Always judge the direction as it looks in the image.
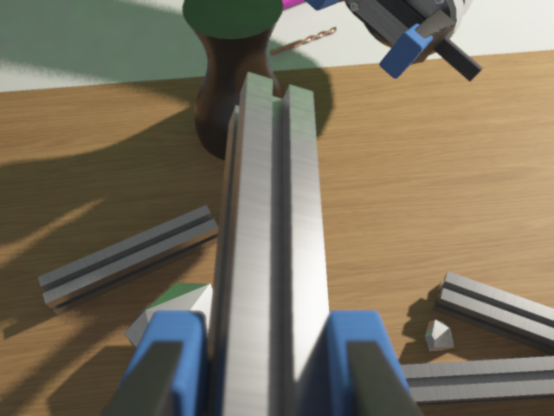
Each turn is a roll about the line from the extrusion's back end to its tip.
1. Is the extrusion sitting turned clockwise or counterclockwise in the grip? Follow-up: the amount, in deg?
Clockwise, 20 deg
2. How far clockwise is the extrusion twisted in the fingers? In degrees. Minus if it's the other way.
20
